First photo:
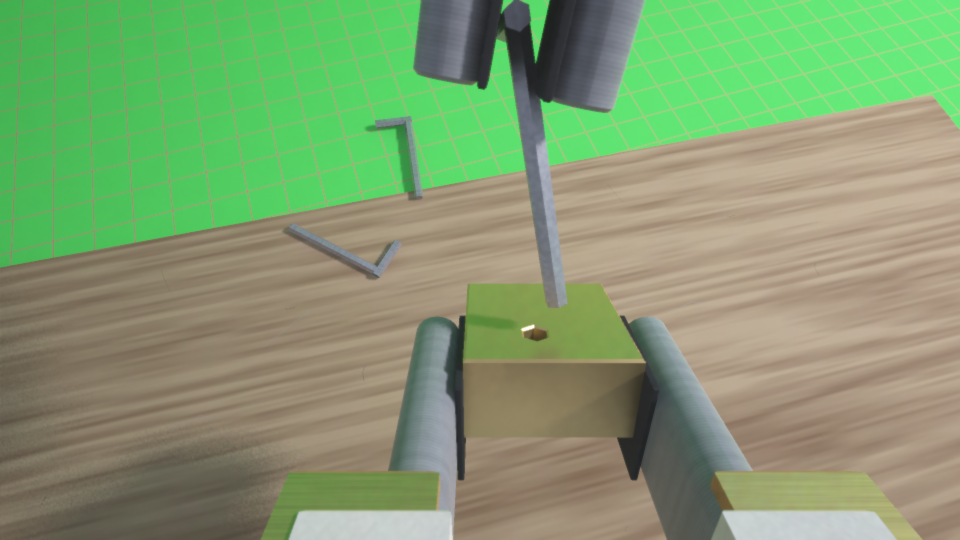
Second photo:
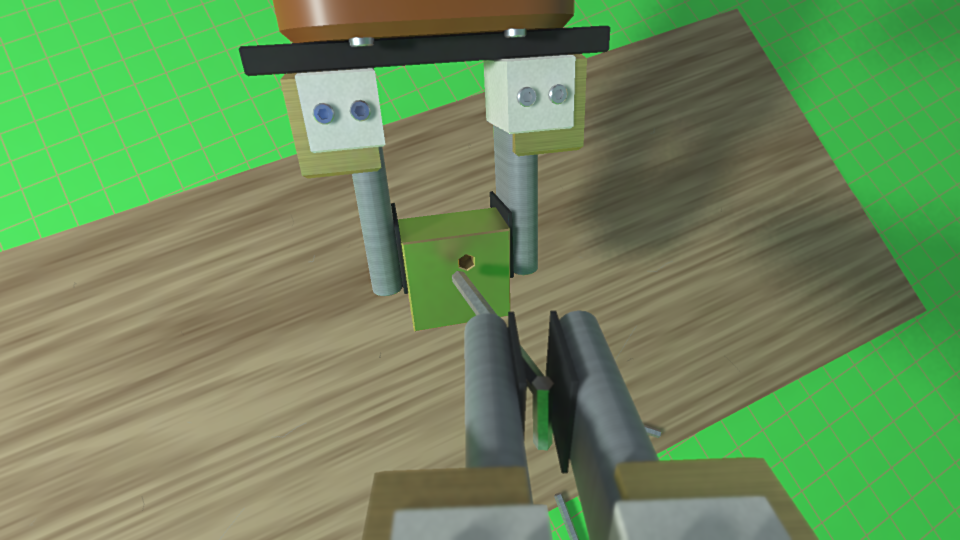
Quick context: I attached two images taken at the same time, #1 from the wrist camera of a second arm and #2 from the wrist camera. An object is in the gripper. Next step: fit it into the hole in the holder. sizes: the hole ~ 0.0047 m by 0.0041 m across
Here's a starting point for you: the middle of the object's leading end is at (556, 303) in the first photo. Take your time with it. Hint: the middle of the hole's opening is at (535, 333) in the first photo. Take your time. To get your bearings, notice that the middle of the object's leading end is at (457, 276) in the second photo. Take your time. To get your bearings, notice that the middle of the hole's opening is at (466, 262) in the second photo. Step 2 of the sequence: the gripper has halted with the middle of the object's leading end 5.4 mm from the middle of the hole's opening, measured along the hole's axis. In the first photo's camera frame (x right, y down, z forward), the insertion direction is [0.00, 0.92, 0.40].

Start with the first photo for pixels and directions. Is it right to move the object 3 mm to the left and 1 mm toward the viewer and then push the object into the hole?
No. Swing the object's tail end 11° to the right, pivoting on its tip. Twist it 3° clockwise, as seen from its tail end. Then make that move, and slide it straight in.
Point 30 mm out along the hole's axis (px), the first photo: (545, 161)
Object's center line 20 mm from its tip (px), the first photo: (540, 191)
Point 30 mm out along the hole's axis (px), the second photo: (492, 327)
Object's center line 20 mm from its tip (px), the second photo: (489, 318)
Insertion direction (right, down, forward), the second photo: [-0.22, -0.49, 0.85]
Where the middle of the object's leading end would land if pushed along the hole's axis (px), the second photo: (454, 266)
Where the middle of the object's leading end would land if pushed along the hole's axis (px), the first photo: (554, 330)
